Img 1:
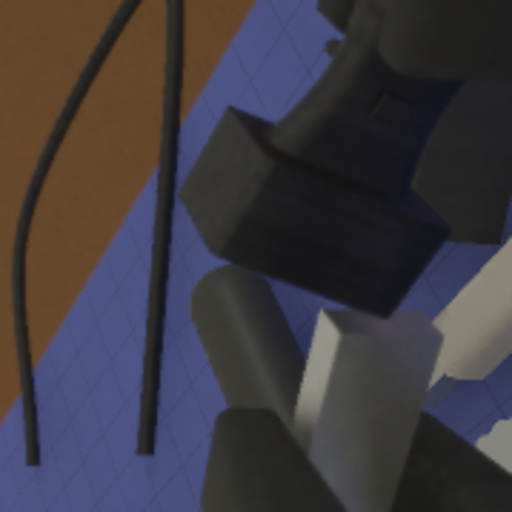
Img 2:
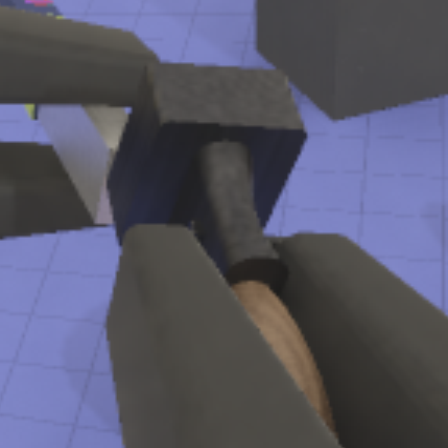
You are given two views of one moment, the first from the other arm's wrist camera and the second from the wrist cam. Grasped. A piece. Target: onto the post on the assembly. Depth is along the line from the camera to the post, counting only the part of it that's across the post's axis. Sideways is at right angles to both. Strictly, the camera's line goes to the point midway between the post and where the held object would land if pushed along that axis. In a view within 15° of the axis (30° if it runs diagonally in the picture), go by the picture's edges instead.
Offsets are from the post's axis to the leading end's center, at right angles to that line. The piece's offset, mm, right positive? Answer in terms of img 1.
-10.6 mm

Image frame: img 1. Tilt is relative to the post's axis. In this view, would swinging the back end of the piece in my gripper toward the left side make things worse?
No

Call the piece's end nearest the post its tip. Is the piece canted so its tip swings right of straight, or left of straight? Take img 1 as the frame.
Left
